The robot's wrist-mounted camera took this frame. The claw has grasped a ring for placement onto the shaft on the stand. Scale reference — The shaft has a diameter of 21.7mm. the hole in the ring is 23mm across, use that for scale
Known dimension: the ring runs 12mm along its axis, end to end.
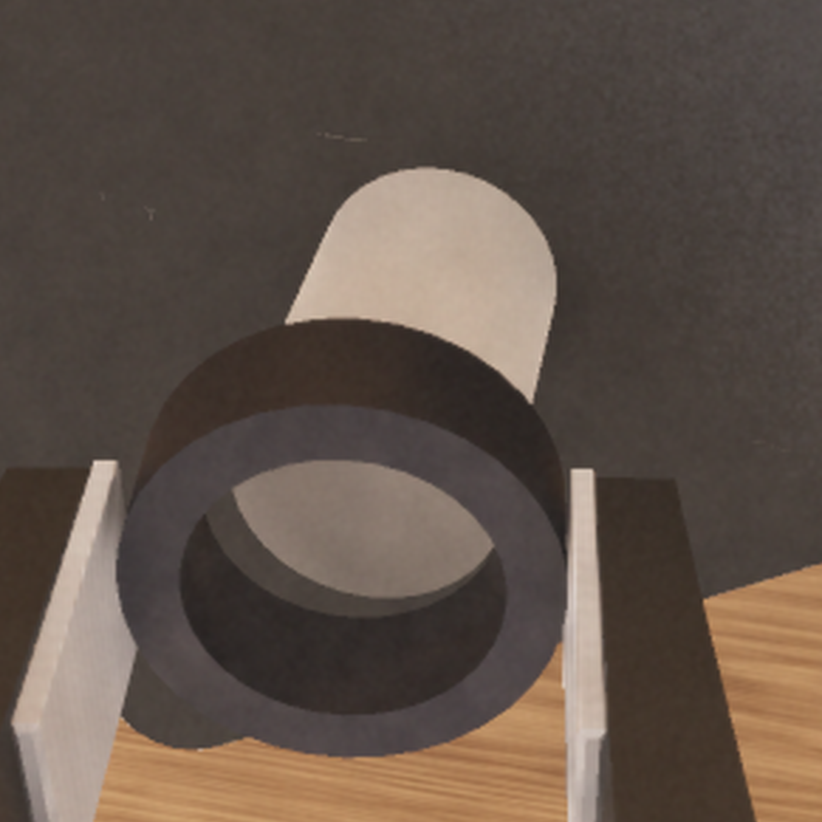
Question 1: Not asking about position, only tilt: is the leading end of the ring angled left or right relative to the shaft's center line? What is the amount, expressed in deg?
Left, 7.0°
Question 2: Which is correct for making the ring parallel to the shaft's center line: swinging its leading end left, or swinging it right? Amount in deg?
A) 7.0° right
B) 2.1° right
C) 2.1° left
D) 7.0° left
A
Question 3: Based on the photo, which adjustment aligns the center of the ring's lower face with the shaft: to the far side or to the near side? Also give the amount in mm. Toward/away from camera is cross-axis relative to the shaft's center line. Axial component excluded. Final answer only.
Far side, 1.0 mm
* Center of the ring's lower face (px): (355, 499)
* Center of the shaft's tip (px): (368, 487)
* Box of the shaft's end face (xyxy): [230, 365, 506, 597]
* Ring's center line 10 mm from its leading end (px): (345, 581)
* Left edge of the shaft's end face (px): (233, 440)
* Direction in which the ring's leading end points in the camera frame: [-0.03, -0.62, 0.78]
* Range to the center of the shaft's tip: 14.5 cm
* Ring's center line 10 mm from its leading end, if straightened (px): (328, 579)
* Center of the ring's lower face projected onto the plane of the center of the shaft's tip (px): (364, 474)
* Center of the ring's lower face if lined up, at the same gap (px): (359, 511)
